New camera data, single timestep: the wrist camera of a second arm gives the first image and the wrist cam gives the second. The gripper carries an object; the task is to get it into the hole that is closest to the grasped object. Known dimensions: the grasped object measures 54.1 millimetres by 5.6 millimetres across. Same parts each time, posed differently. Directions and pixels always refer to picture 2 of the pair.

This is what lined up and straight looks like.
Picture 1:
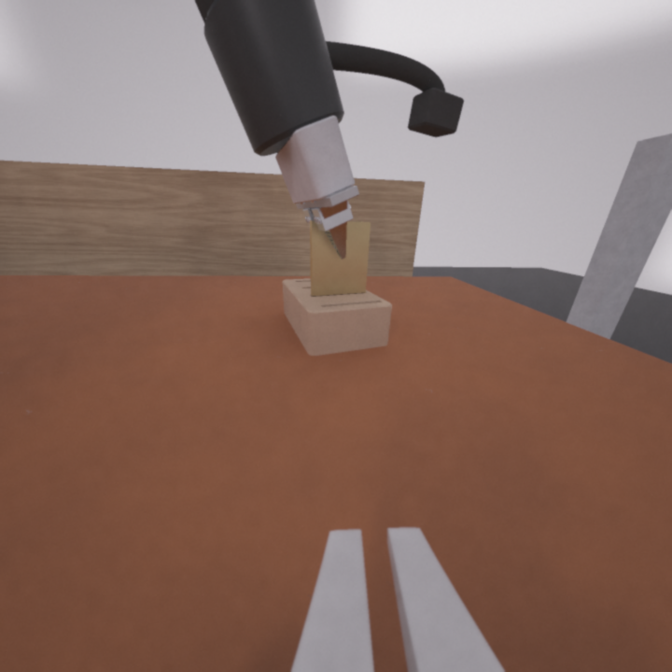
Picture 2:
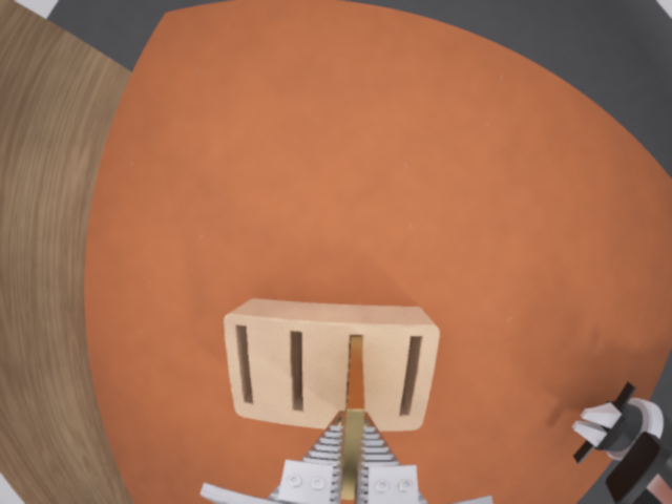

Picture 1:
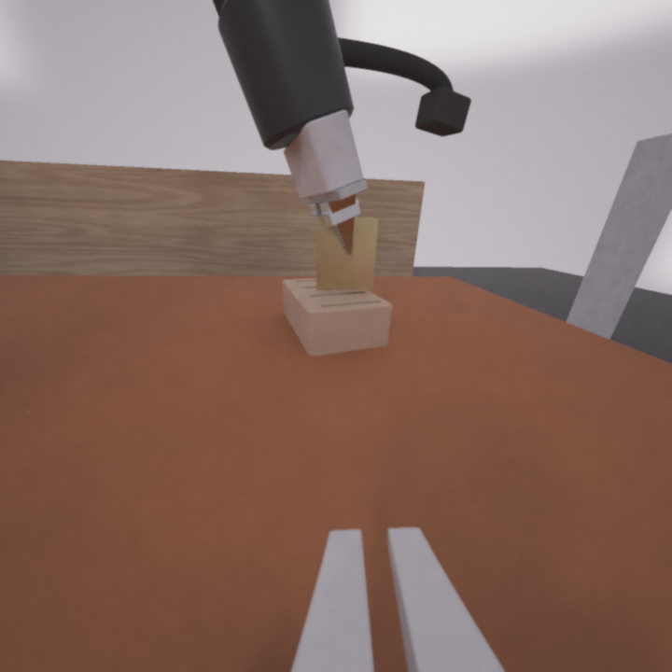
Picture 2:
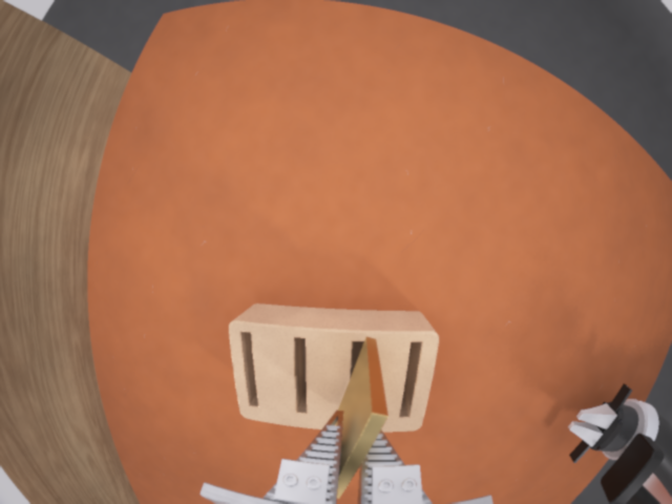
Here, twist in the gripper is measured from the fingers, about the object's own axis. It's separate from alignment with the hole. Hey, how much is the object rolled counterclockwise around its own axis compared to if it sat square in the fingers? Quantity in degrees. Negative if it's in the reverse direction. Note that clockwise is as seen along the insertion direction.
-15

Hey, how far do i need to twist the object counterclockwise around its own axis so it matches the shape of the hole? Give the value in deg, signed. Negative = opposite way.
15

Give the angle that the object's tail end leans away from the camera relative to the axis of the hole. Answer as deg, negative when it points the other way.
0
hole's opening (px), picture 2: [355, 383]
